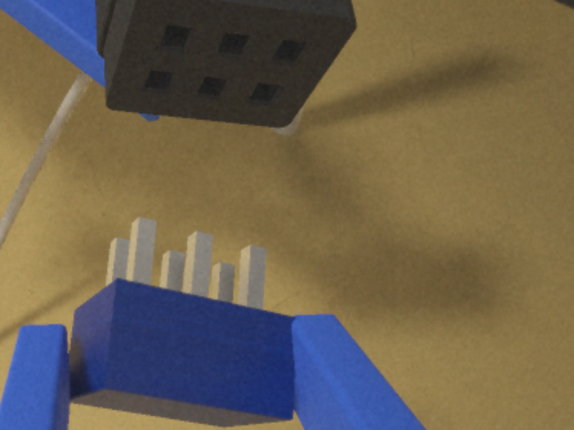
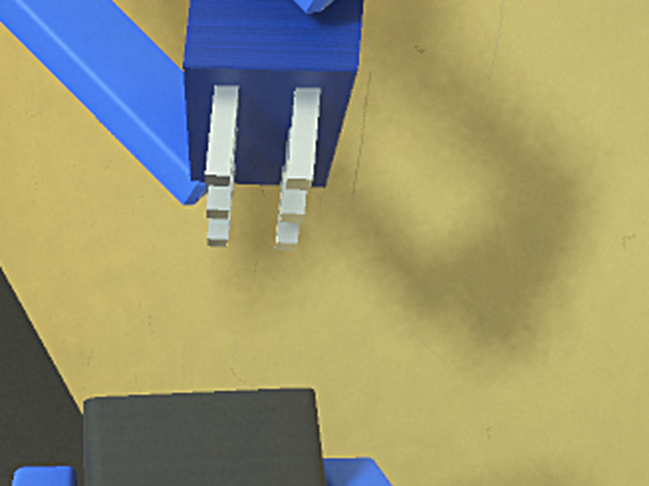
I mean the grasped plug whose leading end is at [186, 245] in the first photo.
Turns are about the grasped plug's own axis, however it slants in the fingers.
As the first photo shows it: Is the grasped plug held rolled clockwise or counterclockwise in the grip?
Clockwise
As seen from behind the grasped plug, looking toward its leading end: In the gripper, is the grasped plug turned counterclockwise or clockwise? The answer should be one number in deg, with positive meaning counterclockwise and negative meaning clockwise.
-21
